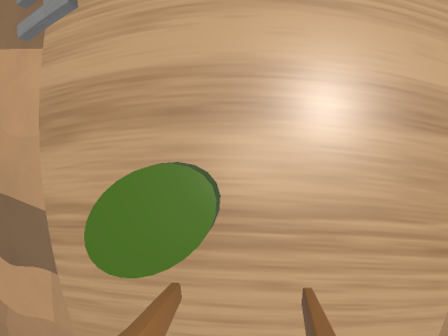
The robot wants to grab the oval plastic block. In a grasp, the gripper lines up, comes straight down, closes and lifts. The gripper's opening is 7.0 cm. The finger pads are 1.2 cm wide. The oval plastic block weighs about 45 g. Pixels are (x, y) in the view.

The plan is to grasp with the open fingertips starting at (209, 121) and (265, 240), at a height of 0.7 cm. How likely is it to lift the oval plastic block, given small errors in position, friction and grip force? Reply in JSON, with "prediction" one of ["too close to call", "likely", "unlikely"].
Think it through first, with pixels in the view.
Way in: clear.
Between the pads: nothing. They close 0.6 cm to the side of it.
Answer: {"prediction": "unlikely"}
